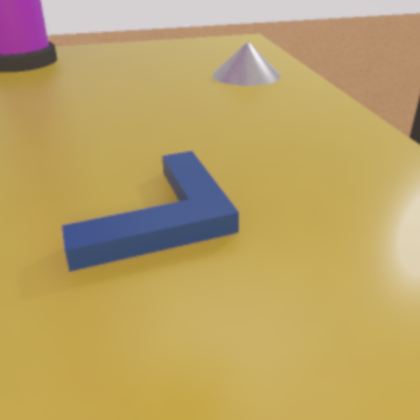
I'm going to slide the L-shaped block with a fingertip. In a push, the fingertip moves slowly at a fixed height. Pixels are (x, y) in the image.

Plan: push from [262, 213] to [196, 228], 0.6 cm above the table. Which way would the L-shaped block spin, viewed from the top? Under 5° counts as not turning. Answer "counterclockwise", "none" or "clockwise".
clockwise
